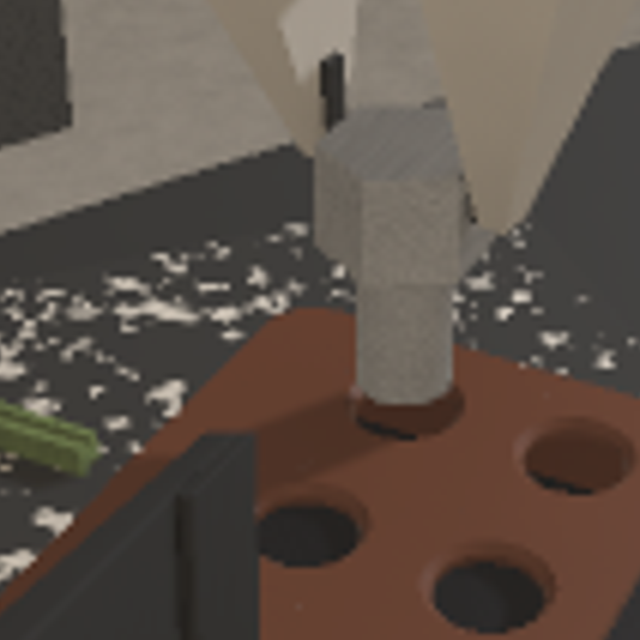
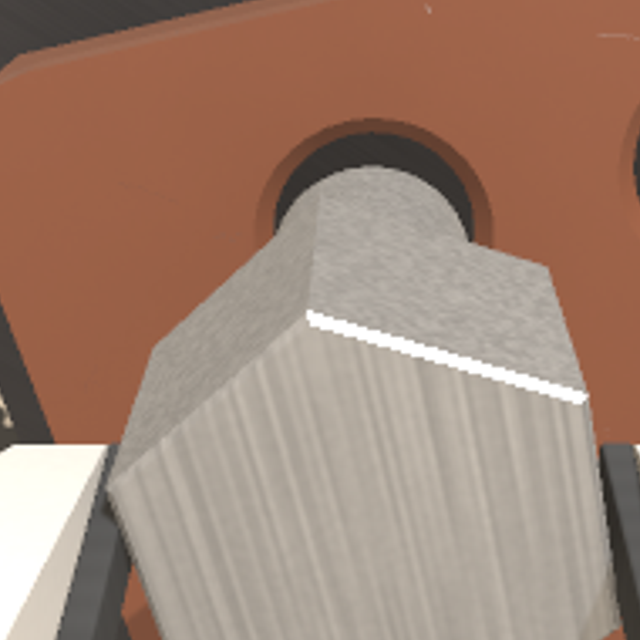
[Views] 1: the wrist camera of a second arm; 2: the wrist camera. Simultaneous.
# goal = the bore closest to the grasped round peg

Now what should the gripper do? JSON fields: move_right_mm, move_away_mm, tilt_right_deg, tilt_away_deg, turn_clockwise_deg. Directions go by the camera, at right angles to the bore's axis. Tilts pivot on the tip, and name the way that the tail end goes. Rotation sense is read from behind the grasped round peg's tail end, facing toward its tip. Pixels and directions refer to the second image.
{"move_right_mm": 0.3, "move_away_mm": -0.3, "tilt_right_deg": 0, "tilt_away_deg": 0, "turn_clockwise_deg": 0}
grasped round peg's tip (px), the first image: (403, 376)
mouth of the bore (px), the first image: (405, 402)
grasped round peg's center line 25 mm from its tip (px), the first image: (404, 273)
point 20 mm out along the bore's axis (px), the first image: (406, 322)
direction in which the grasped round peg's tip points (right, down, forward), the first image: [-0.04, 0.80, 0.60]
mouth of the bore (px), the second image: (373, 240)
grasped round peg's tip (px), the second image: (371, 265)
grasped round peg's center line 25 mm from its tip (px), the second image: (371, 371)
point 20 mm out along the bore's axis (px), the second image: (374, 314)
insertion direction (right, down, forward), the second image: [0.00, -0.53, 0.85]
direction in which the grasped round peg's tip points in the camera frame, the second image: [0.00, -0.53, 0.85]
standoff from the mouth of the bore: 6.6 mm
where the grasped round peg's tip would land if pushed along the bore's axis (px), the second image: (371, 242)
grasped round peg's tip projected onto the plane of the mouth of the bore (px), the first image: (403, 402)
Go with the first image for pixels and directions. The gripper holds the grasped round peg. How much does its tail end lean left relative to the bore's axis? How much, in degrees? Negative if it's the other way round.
0.0
